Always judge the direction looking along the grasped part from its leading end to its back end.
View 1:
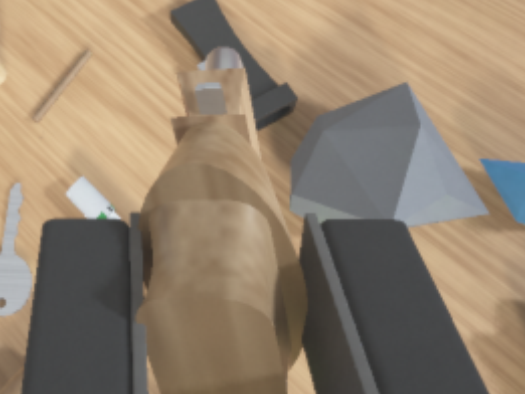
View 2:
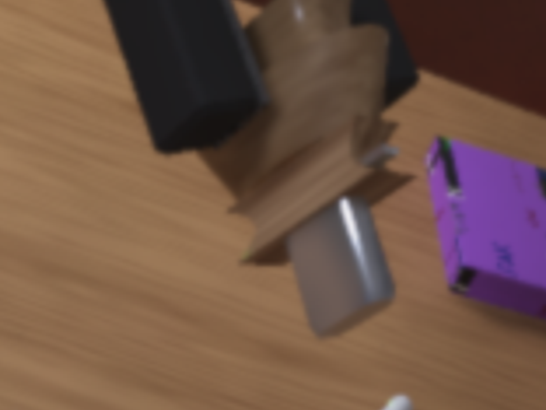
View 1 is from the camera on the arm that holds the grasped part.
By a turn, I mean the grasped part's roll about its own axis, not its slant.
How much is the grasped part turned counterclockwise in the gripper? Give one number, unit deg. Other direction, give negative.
-13

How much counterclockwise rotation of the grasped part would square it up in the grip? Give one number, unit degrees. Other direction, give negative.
13
